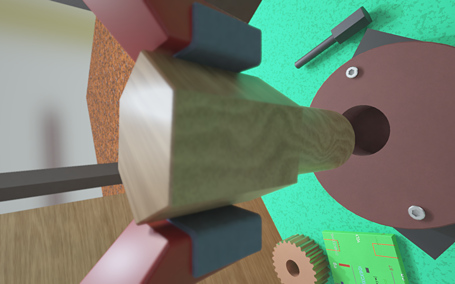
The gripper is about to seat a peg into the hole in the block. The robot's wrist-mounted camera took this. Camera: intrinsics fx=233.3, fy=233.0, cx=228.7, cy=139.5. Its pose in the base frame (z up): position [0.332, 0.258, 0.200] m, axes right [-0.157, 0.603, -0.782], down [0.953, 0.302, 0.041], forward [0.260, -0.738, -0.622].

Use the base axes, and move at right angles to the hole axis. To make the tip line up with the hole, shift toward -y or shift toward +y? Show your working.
Move toward the bottom of the picture ≈ -3.5 mm, along [0.94, 0.34, 0.00]
Move further from the camera ≈ -0.1 mm, along [0.34, -0.94, 0.00]
y: -3.5 × 0.34 + -0.1 × -0.94 = -1.1 mm
So: -y
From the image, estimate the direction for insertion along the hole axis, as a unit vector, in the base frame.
[0.00, 0.00, -1.00]
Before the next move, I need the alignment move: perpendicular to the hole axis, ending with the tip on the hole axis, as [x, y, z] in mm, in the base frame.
[-3.3, -1.1, 0.0]
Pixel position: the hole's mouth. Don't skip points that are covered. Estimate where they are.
(360, 130)
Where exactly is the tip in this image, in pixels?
(326, 139)
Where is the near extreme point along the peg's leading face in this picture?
(352, 138)
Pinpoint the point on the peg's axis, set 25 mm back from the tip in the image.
(290, 139)
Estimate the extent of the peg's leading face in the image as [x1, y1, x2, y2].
[304, 115, 352, 164]
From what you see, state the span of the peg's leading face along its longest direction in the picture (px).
50 px
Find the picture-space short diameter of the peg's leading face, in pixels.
47 px
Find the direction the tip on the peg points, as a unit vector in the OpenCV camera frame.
[0.78, 0.00, 0.63]
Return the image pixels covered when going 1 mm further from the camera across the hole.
2.0
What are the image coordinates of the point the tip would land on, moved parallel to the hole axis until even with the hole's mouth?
(360, 137)
